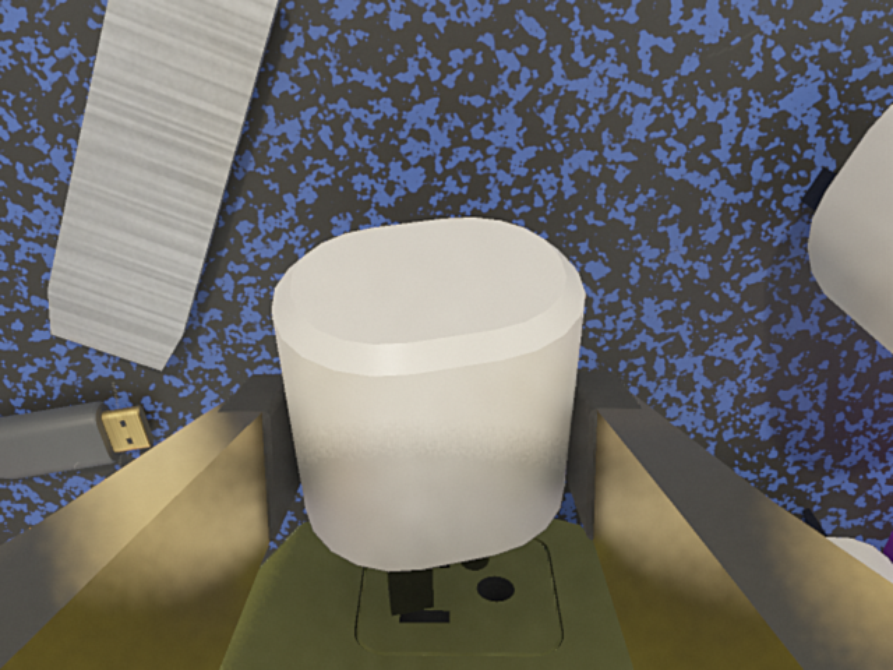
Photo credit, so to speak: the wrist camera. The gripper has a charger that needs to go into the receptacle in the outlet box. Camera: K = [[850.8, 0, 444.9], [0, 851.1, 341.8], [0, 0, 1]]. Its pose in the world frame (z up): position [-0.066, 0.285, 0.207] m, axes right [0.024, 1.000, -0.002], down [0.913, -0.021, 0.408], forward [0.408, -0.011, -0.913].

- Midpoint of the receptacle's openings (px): [458, 588]
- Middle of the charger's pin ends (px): [436, 567]
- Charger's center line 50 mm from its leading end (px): [429, 300]
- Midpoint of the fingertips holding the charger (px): [433, 429]
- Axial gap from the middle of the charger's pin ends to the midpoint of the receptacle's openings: 5.4 mm
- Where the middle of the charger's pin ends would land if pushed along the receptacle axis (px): [436, 595]
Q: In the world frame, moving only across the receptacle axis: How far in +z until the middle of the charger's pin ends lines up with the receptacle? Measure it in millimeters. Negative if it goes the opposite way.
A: -1.6
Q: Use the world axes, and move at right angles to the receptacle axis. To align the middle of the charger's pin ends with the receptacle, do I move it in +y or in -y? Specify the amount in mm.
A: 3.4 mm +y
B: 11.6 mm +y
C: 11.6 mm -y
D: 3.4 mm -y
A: A
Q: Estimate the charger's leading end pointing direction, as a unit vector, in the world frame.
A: [0.97, -0.01, -0.25]
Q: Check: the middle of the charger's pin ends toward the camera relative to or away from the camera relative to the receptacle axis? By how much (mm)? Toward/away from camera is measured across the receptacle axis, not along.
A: Toward, 1.6 mm
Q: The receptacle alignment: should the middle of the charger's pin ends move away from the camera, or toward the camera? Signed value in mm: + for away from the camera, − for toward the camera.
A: +1.6
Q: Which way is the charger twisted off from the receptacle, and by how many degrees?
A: Counterclockwise, 13°
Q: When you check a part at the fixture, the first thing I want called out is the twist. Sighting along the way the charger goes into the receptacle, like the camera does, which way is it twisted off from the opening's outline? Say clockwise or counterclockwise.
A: counterclockwise
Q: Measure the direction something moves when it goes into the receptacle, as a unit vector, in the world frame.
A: [1.00, -0.03, 0.00]
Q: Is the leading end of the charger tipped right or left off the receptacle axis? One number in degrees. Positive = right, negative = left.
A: +1
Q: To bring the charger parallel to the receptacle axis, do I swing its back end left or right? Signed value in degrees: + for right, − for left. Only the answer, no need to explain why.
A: +1
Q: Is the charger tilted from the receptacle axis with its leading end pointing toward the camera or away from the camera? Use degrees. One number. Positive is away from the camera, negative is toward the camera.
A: +14
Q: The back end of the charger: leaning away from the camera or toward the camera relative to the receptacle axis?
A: Toward
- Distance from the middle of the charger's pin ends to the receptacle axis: 3.7 mm
